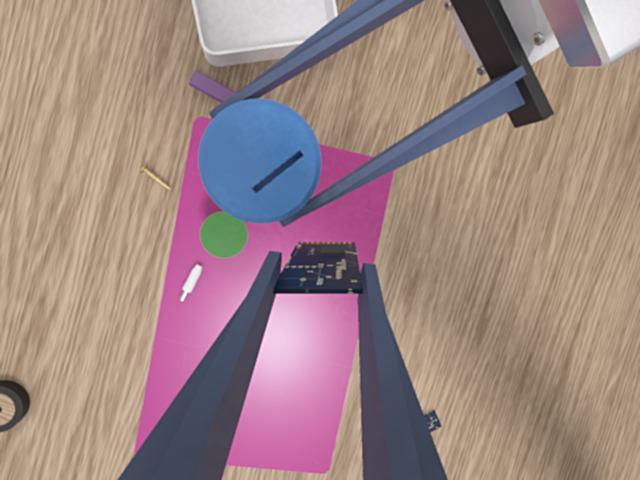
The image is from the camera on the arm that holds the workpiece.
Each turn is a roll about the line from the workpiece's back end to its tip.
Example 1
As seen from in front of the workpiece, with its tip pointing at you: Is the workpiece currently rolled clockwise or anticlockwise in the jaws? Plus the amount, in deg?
Clockwise, 8°
